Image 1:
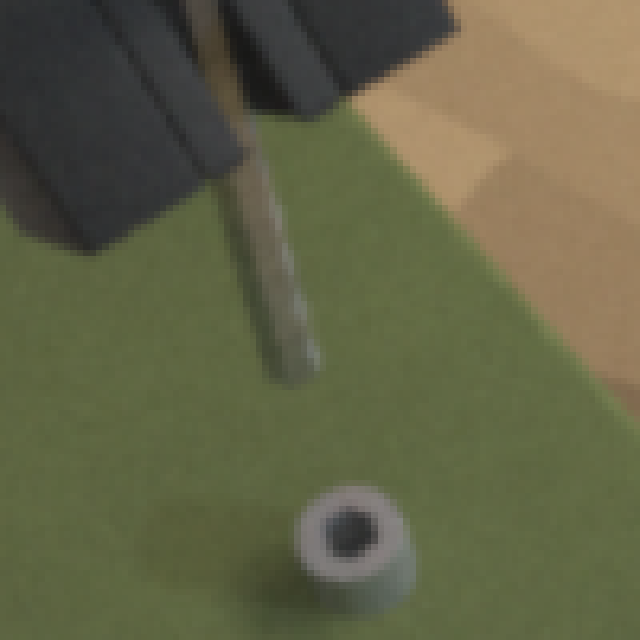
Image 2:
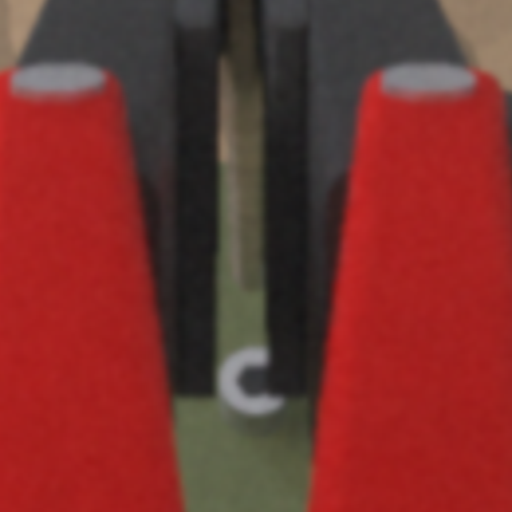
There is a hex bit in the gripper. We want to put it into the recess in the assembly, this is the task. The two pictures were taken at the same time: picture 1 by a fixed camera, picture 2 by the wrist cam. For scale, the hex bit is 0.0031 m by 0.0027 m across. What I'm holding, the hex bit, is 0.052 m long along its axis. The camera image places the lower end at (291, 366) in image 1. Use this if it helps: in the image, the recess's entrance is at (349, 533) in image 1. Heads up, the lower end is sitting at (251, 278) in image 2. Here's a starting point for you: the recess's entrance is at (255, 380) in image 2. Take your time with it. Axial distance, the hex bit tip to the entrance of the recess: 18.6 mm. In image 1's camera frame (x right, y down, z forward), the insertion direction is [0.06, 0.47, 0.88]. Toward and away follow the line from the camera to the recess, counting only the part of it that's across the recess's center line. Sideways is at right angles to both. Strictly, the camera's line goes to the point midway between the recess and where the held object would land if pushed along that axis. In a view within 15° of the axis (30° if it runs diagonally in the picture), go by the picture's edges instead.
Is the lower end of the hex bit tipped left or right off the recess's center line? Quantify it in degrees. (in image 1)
3° left

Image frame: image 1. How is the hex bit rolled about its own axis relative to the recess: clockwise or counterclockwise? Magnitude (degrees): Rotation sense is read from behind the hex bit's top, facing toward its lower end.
Hard to tell from this view: somewhere between 24° clockwise and 4° counterclockwise. I'd look again from closer, or from another side.

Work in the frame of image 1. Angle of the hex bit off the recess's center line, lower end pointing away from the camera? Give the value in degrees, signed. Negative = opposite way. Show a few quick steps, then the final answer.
Lower end at (291, 366)
30 mm back along its center line: (217, 99)
If it were straight, that would be at (176, 69)
The difference has a component of 41.4 px towards the camera
At about 16.67 px/mm, that's 41.4 / 16.67 = 2.5 mm
Its top leans asin(2.5 / 30) = 5° that way, so its lower end points away from the camera
So: +5
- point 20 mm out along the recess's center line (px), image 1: (281, 360)
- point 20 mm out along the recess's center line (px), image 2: (257, 266)
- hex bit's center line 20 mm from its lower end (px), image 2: (245, 125)
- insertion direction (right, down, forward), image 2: [0.00, 0.56, 0.83]
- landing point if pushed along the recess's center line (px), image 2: (250, 382)
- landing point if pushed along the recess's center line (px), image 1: (353, 526)
